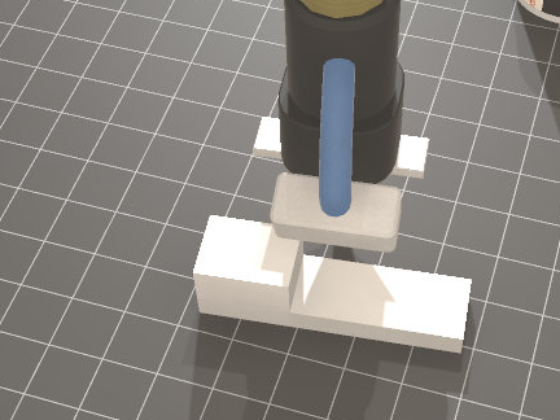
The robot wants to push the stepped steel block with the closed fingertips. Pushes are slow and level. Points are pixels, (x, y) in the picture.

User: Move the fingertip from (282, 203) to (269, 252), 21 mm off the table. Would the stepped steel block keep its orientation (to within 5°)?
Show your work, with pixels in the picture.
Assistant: In the picture, it goes mostly down.
The center of mass is at (302, 283). Projected to the push's height, it's at (302, 275).
The push's line passes left of the center of mass.
Pushing down, left of the center of mass, turns it counterclockwise.
Answer: No.
